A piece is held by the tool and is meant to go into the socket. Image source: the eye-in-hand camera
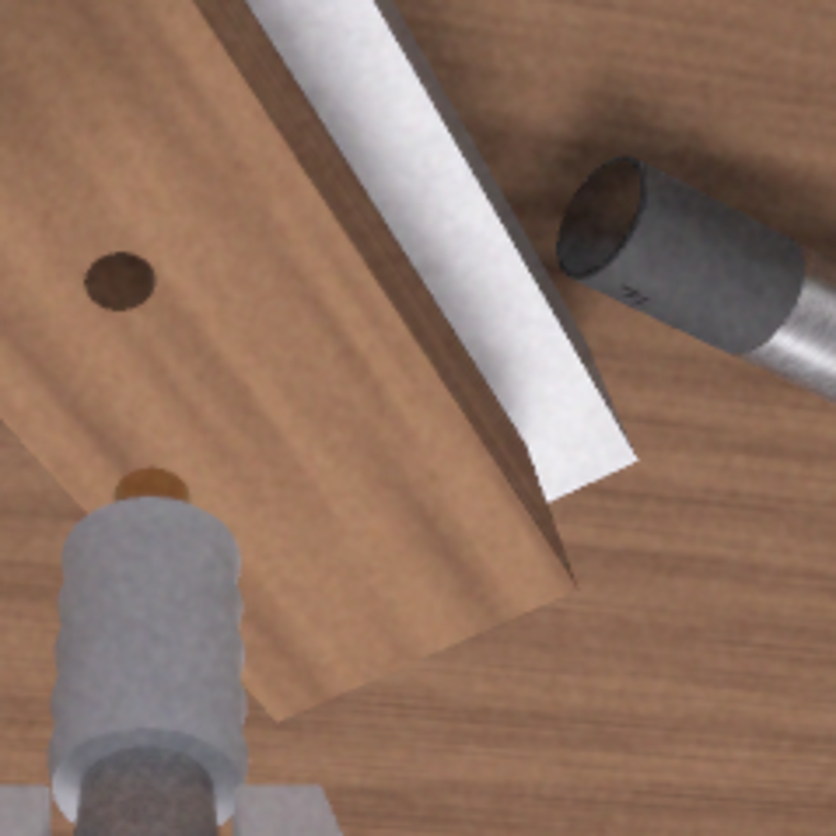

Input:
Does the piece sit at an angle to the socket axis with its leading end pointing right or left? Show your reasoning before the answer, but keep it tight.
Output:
Leading end at (152, 494)
20 mm back along its center line: (148, 711)
If it were straight, that would be at (172, 710)
The difference has a component of 24.4 px left
At about 16.09 px/mm, that's 24.4 / 16.09 = 1.5 mm
Its rear end leans asin(1.5 / 20) = 4° that way, so its leading end points right
Final answer: Right
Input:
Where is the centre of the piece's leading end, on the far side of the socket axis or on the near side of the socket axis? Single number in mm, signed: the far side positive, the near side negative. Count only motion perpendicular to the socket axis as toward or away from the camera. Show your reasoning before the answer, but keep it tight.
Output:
Leading end at (152, 494), socket at (120, 282)
Gap along the axis ≈ 25.3 mm
Pushed straight in, it lands at (132, 289)
Its miss has a component of 8.6 px to the far side
Scale that way ≈ 10.0 px/mm
Offset = 8.6 / 10.0 = 0.9 mm
Final answer: 0.9
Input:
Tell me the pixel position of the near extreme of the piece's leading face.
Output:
(149, 466)
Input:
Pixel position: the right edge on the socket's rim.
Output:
(155, 278)
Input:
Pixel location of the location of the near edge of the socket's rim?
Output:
(117, 252)
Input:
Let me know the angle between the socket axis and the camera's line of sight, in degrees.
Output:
35
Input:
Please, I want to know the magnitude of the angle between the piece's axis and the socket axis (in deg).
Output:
4
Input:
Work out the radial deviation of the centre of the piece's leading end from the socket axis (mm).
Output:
1.3
